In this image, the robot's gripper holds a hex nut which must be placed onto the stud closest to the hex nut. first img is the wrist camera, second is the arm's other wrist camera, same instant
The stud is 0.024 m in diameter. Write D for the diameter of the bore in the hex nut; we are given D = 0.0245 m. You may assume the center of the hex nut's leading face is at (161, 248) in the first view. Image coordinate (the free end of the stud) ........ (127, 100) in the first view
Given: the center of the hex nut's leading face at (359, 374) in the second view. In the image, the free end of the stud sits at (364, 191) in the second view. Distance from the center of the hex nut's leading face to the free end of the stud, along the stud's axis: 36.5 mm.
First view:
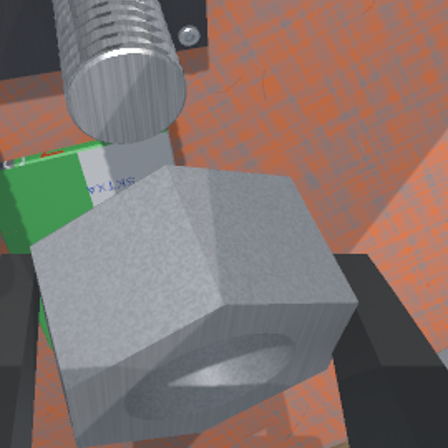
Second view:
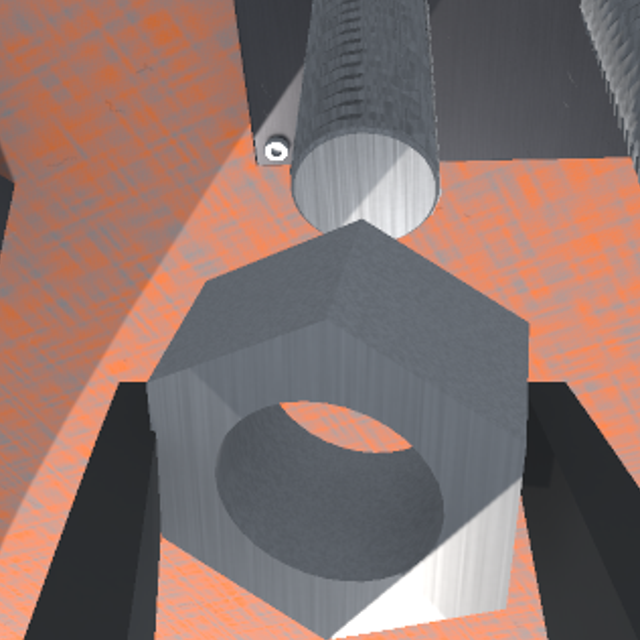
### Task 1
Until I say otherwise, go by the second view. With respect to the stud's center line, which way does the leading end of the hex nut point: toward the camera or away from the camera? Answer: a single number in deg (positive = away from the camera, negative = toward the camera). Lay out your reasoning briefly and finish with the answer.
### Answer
If it were straight, the hex nut would be seen about 50° from end-on
It's seen about 39° from end-on
Its tail end leans 50 - 39 = 11° toward the camera, so its leading end points away from the camera
So: 11

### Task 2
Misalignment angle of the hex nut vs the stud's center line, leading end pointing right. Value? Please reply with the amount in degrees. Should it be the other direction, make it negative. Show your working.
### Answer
Leading end at (359, 374)
20 mm back along its center line: (326, 492)
If it were straight, that would be at (354, 521)
The difference has a component of 28.9 px left
At about 9.5 px/mm, that's 28.9 / 9.5 = 3.0 mm
Its tail end leans asin(3.0 / 20) = 9° that way, so its leading end points right
So: 9
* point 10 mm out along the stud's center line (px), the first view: (135, 134)
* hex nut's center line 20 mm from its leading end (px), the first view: (209, 376)
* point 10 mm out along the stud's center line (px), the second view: (362, 233)
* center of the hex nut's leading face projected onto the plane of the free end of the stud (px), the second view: (364, 190)
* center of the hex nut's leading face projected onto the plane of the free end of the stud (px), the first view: (127, 100)
